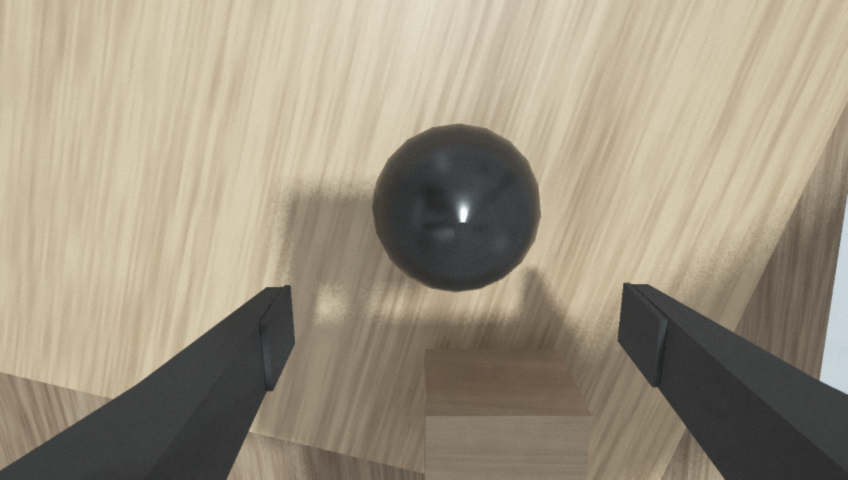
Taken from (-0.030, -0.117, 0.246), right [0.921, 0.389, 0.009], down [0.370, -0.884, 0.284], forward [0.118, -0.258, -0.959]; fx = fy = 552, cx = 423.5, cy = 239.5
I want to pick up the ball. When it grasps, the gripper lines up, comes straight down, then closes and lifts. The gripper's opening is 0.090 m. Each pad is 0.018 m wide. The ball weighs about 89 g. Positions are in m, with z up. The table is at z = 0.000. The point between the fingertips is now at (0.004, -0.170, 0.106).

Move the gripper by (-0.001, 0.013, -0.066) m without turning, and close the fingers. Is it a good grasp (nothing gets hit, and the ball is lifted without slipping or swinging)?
Yes.

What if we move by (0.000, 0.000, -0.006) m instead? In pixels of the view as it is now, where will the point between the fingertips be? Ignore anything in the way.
(455, 304)

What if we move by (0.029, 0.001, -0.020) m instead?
(538, 316)

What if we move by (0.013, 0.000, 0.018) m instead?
(510, 361)

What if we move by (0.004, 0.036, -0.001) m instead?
(525, 199)

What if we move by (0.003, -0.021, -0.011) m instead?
(435, 358)

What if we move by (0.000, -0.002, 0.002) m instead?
(455, 321)

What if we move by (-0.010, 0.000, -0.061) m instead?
(422, 238)

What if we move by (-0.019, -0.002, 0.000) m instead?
(391, 293)
